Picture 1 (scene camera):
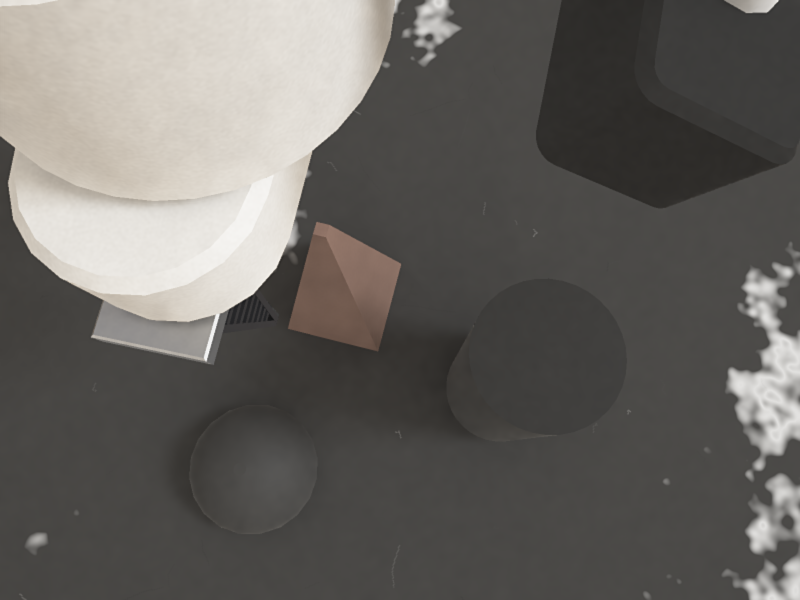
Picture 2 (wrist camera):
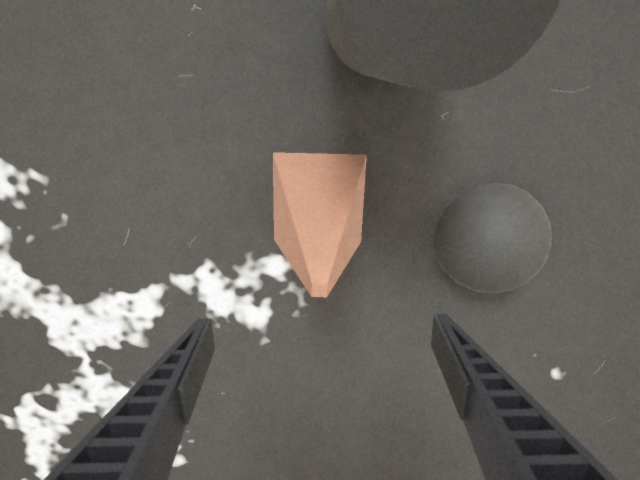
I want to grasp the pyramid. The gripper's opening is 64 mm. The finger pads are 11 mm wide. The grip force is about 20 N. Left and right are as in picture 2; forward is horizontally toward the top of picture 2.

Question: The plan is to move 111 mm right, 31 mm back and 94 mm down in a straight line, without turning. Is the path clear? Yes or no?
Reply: No
